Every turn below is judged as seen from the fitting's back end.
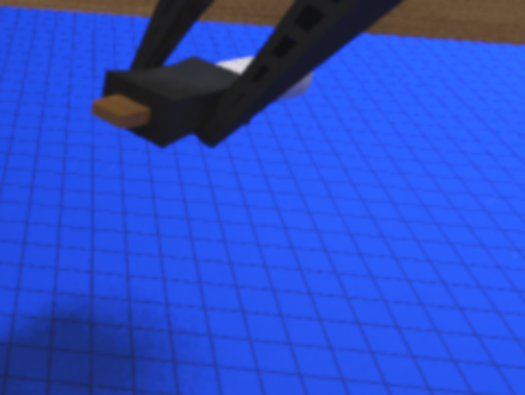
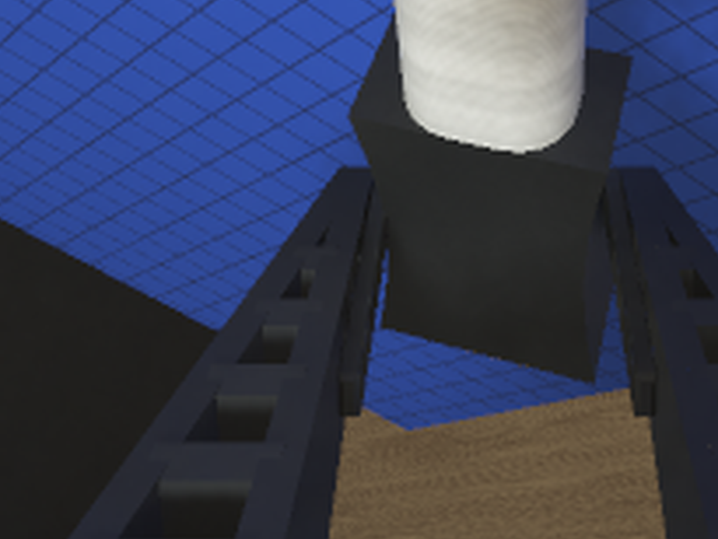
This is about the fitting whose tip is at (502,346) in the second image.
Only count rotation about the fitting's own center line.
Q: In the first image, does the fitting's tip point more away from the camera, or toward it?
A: Toward

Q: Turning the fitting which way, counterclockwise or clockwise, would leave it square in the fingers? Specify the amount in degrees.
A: Counterclockwise, 15.2°
